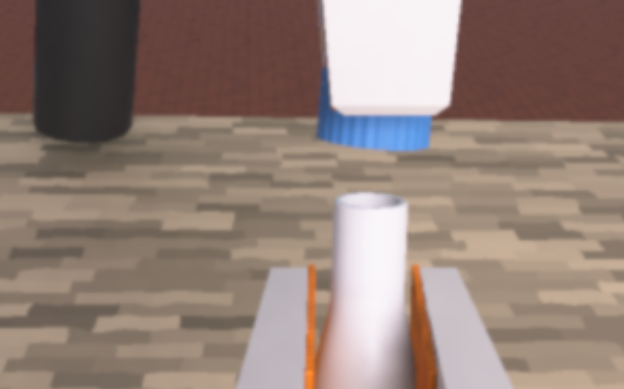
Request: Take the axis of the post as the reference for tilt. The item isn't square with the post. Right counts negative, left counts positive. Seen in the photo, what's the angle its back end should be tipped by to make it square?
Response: 3°
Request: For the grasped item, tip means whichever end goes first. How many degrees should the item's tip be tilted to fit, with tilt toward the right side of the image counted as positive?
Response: 3°
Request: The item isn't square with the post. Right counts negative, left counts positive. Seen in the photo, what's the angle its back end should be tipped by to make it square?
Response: 3°
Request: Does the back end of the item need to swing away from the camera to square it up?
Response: No
